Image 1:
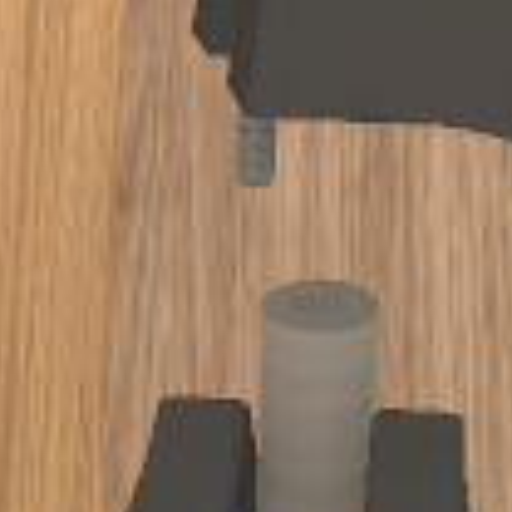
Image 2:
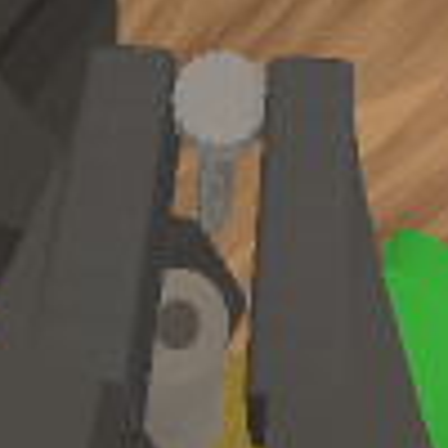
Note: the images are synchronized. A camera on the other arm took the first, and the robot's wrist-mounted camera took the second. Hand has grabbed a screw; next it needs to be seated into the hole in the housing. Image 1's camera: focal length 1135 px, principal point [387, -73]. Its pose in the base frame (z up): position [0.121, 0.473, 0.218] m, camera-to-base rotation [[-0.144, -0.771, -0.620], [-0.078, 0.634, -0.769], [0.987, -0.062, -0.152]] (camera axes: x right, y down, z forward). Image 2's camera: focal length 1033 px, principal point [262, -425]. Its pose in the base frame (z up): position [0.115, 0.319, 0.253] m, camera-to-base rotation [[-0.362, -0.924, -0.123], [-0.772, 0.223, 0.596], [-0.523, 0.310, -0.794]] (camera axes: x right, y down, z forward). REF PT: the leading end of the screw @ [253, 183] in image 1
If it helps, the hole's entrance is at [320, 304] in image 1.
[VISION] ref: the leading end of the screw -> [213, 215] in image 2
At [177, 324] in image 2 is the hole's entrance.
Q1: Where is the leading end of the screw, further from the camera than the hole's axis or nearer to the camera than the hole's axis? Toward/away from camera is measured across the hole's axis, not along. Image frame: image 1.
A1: further
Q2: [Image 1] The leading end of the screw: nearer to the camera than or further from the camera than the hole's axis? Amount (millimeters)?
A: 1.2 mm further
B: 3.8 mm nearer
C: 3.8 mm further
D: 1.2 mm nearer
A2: A
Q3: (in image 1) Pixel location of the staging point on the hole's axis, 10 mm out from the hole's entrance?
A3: [323, 202]
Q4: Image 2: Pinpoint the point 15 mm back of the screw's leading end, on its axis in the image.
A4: [218, 141]
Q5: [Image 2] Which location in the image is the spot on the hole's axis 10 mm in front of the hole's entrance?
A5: [178, 278]
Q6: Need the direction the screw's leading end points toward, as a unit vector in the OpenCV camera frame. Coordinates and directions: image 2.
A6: [-0.06, 0.84, 0.55]
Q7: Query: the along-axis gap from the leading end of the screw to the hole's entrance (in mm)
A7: 11.4
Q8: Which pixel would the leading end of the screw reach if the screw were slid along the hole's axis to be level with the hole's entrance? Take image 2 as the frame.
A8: [210, 268]
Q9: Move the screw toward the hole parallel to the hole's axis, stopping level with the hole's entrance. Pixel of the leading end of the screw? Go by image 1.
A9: [251, 298]
